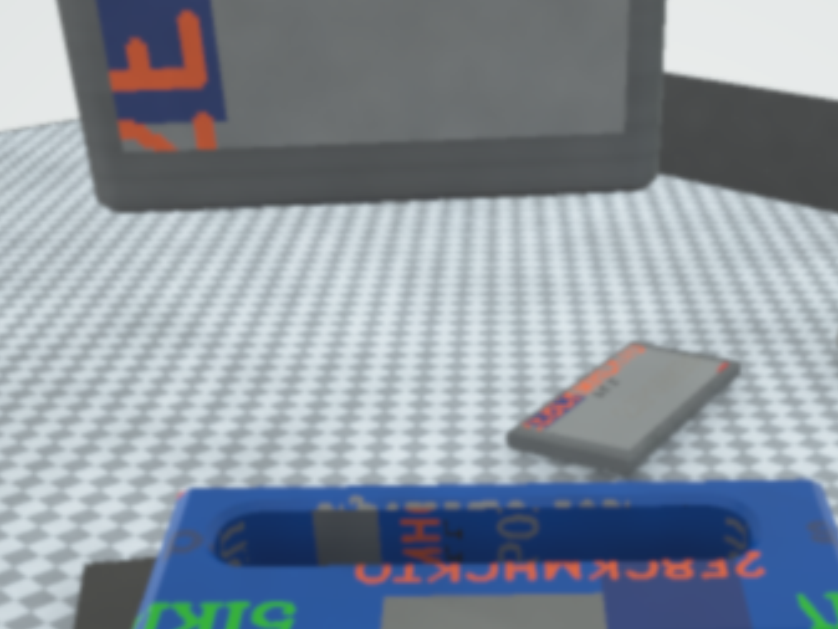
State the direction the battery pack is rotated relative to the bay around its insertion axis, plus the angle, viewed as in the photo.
counterclockwise, 4°
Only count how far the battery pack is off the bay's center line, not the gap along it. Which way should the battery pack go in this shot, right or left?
It should go right.
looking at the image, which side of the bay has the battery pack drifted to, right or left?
left
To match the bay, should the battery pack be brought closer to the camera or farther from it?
Closer
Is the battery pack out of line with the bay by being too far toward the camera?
No
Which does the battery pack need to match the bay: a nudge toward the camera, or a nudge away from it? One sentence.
It needs a nudge toward the camera.
